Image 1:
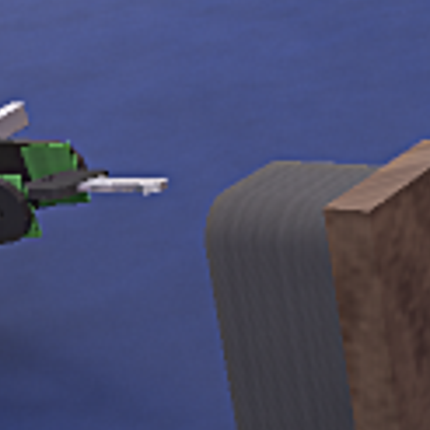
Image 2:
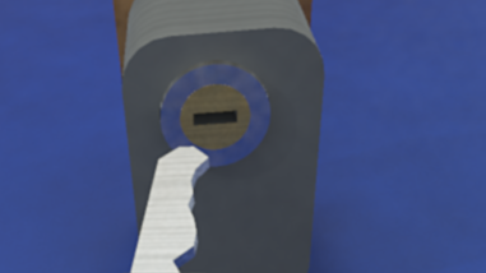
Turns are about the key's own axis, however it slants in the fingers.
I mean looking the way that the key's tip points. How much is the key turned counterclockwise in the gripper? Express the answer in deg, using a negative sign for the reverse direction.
10
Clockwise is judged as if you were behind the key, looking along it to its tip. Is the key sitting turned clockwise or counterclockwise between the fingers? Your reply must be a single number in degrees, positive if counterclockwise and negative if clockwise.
10
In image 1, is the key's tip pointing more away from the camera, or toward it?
toward
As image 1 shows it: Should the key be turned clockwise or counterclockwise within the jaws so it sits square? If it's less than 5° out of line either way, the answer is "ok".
counterclockwise
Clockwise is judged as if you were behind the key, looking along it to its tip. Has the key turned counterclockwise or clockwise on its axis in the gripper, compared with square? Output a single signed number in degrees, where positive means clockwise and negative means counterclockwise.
-10
